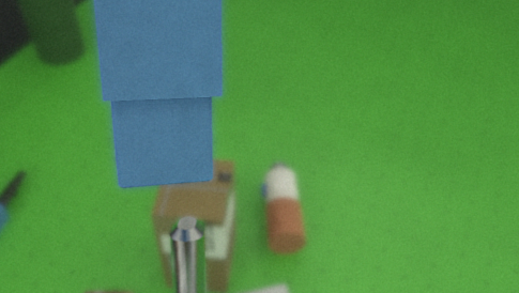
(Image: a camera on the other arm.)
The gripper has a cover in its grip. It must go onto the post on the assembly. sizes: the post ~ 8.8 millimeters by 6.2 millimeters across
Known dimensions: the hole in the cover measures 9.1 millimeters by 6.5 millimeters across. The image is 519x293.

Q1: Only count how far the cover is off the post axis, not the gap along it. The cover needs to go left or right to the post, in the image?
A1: Right
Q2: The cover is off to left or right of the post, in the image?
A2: Left
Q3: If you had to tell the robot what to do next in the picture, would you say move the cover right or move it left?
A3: I'd say move it right.
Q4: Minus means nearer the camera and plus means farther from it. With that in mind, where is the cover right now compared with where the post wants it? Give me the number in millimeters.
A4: -7.5 mm
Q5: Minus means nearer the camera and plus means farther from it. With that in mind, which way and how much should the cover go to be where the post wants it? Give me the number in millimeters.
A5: +7.5 mm
